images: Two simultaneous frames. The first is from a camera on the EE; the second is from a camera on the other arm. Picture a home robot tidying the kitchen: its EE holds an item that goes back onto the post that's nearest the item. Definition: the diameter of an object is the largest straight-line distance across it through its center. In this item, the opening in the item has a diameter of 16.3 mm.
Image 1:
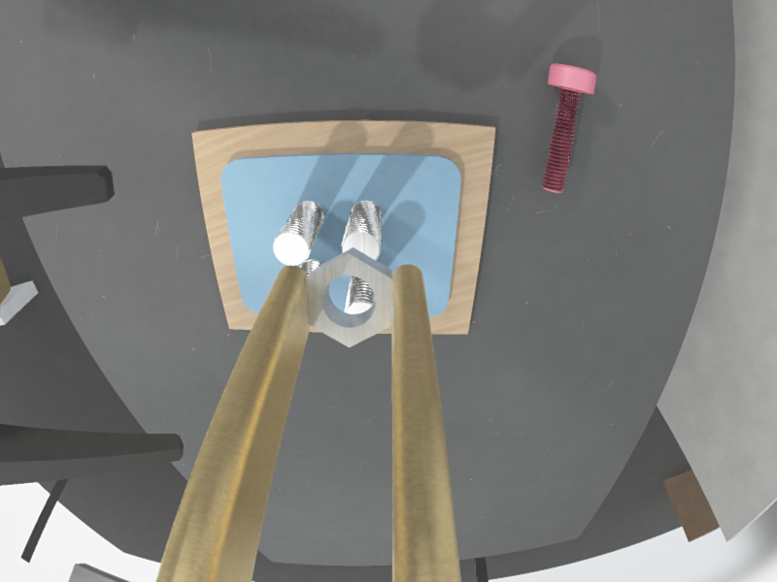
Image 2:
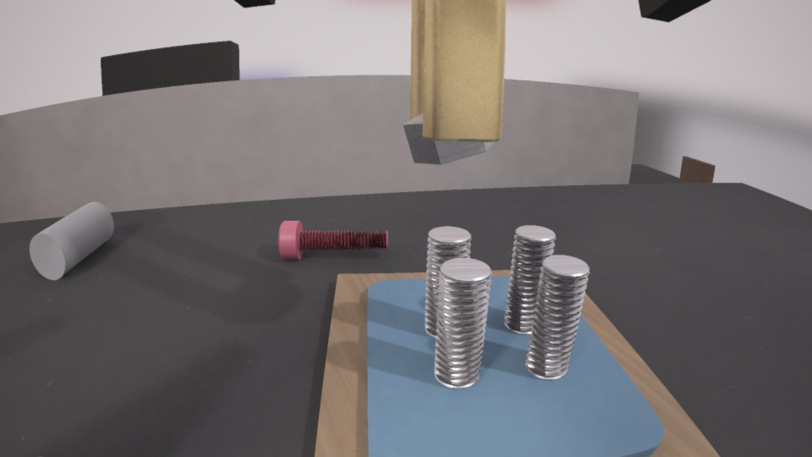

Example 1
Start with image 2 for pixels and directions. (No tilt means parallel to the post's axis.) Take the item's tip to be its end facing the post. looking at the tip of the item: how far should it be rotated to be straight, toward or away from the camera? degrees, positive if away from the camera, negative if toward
-4°
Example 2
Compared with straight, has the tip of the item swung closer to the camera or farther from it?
farther
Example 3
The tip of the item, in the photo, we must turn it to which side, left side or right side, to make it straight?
left
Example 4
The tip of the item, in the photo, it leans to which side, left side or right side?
right
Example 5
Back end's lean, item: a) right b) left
b
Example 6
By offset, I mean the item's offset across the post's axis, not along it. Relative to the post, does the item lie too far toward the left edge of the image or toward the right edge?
It lies too far toward the right edge.
